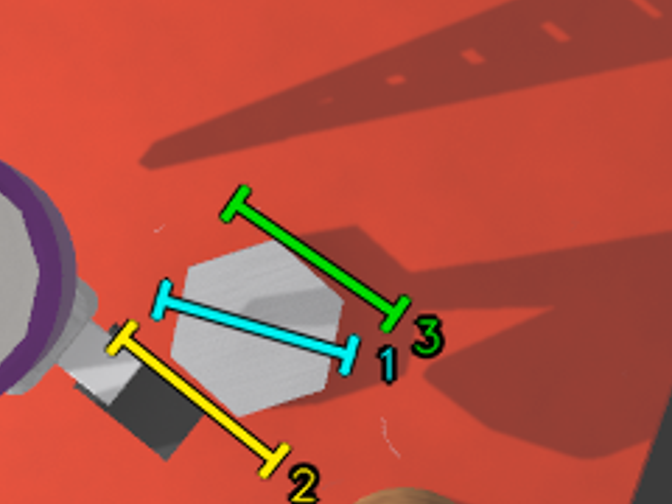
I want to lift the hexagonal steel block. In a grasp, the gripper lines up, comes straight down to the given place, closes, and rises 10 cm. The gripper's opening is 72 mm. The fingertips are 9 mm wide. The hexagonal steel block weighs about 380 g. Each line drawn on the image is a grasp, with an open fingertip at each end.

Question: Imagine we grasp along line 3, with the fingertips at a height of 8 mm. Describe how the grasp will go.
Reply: A finger catches its edge, and pushes it aside.
